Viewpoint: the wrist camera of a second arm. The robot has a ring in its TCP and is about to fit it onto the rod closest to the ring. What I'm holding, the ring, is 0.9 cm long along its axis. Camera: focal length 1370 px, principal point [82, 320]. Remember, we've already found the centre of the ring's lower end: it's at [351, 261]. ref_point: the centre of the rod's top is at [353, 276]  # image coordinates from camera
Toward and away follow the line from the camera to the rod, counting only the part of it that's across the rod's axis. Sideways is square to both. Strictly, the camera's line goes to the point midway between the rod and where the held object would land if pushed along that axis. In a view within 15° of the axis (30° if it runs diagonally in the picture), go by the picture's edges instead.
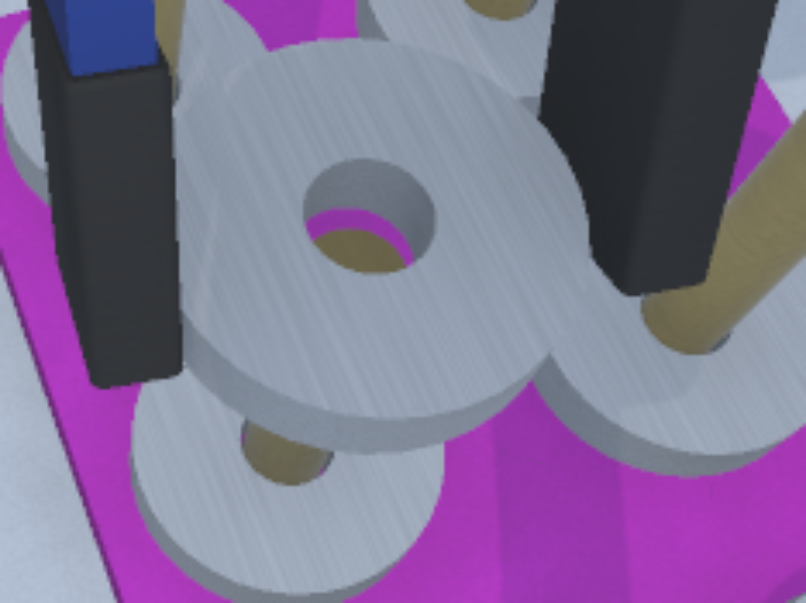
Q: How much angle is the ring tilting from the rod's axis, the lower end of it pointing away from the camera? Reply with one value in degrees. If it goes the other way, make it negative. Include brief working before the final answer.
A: Lower end at [351, 261]
10 mm back along its center line: [370, 211]
If it were straight, that would be at [370, 212]
The difference has a component of 0.5 px away from the camera
At about 9.05 px/mm, that's 0.5 / 9.05 = 0.1 mm
Its top leans asin(0.1 / 10) = 1° that way, so its lower end points towards the camera
=> -1
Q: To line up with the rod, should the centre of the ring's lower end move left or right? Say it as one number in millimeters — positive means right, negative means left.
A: 0.7
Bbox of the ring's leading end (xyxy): [146, 92, 557, 454]
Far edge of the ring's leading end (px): [413, 105]
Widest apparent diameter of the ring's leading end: 416 px
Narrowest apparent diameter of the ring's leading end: 355 px
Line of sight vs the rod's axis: 30 degrees
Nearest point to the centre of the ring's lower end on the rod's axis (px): [356, 269]
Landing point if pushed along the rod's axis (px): [348, 269]
